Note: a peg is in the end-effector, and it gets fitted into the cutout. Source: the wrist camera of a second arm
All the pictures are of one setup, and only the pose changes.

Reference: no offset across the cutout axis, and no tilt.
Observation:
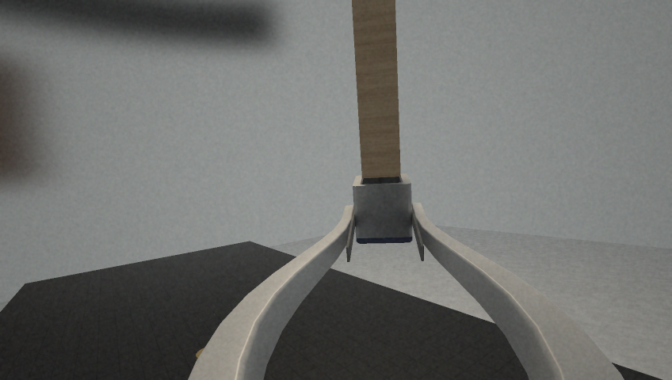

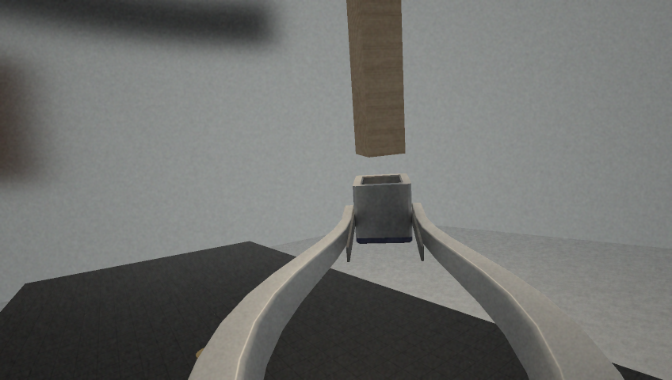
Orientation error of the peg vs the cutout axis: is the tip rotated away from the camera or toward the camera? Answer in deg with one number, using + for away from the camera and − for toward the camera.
0.0

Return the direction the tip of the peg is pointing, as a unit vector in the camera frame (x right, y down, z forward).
[0.07, 0.97, 0.22]

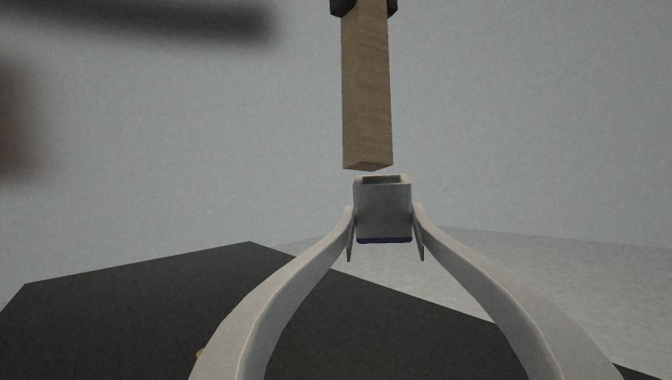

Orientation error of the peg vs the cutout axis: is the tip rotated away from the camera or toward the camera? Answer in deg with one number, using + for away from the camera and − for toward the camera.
-21.9

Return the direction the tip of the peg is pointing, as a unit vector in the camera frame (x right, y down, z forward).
[0.01, 0.99, -0.16]

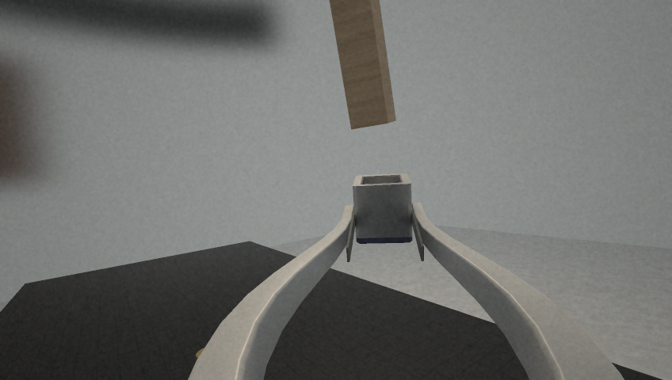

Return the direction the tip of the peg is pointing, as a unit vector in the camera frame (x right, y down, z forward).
[0.18, 0.96, 0.21]

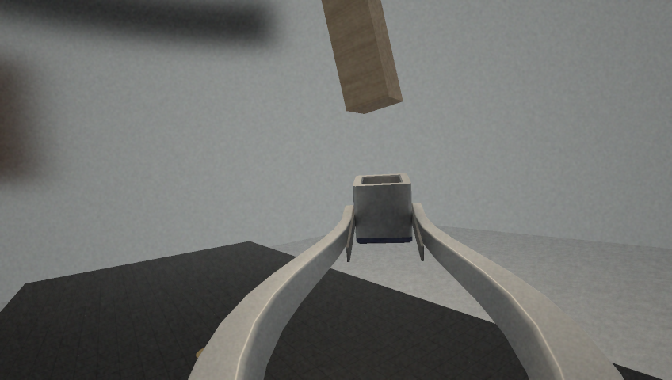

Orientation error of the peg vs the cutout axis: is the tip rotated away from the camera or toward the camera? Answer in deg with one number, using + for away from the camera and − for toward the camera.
-9.5

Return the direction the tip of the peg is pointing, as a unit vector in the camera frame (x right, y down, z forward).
[0.22, 0.97, 0.03]

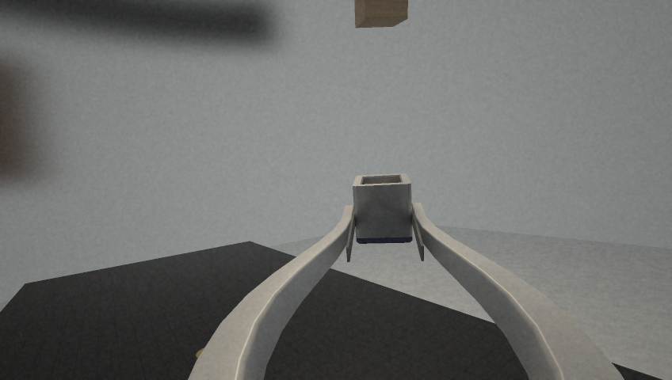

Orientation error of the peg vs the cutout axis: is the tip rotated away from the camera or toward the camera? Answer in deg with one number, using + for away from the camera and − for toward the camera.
4.7

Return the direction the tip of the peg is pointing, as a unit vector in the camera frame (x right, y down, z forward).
[0.05, 0.95, 0.30]

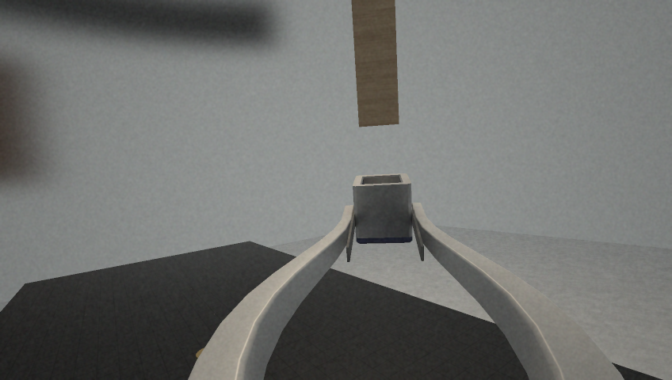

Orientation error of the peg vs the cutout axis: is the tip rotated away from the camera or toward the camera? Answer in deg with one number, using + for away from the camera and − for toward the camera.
0.1

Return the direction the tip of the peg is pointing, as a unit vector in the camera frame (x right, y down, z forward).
[0.08, 0.97, 0.22]
